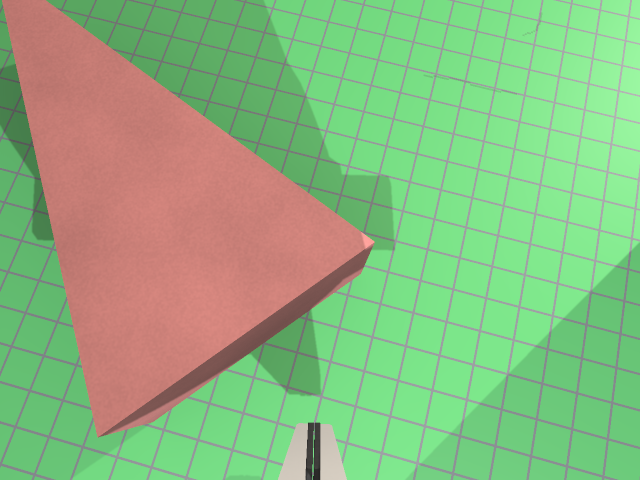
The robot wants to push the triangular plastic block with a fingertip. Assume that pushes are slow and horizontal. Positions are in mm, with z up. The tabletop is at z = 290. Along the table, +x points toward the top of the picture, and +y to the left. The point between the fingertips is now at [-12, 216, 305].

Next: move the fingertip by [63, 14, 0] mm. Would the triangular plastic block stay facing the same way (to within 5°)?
No

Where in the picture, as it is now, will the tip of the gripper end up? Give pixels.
[268, 206]

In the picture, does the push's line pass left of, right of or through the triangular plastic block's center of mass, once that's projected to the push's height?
Right of it
